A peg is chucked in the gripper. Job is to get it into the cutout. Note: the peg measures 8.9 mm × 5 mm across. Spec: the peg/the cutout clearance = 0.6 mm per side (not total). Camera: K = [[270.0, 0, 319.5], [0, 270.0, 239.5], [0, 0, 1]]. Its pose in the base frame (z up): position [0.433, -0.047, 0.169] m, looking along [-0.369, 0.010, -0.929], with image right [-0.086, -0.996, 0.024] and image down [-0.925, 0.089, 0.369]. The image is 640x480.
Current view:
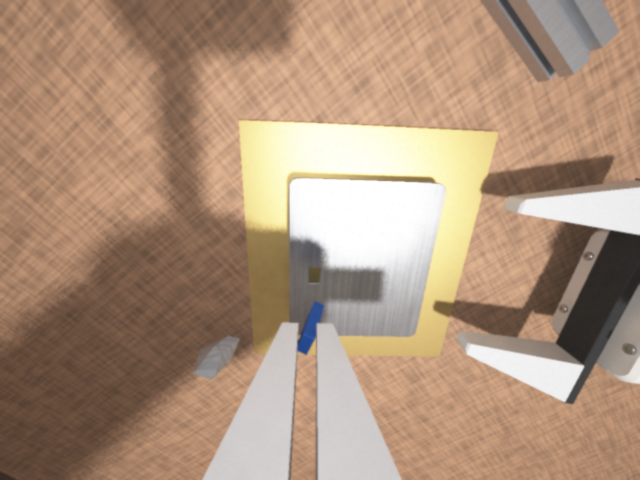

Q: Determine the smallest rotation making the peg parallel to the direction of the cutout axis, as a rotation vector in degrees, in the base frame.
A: [10, -5, 0]

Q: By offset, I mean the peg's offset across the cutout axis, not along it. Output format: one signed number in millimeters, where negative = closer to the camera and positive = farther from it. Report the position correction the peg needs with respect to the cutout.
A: -3.3

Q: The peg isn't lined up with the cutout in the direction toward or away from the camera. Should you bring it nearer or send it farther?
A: Nearer

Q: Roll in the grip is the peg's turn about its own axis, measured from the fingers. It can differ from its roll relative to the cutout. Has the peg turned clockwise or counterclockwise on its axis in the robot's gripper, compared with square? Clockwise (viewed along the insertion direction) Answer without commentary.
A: Clockwise

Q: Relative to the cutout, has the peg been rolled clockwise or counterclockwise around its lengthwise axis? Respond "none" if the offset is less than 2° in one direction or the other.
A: Clockwise

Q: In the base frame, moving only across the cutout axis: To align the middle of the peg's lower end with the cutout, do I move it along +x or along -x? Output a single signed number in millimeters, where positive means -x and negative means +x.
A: -3.3

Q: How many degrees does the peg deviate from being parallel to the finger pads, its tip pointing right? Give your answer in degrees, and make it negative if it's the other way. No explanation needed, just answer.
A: +11

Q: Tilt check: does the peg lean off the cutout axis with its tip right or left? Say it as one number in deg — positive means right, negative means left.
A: +10

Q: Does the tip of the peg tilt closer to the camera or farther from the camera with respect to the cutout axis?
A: Farther

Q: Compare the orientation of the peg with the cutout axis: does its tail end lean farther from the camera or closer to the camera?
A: Closer

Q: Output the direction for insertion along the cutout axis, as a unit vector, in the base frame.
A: [0.00, 0.00, -1.00]

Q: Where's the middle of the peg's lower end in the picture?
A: (316, 309)

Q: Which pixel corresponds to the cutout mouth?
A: (314, 275)

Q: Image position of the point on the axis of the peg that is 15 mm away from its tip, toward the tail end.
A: (310, 328)

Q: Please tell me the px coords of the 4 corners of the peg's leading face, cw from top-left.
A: (315, 300), (324, 304), (317, 319), (307, 314)

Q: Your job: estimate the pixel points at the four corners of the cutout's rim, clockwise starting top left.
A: (309, 267), (320, 267), (319, 283), (308, 283)

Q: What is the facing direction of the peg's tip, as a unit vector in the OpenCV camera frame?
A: [0.16, -0.29, 0.94]

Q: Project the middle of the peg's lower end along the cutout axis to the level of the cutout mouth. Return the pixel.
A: (315, 280)

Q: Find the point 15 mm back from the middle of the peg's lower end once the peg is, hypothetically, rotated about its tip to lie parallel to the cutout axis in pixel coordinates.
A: (316, 331)

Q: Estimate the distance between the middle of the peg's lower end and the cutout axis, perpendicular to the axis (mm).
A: 3.3
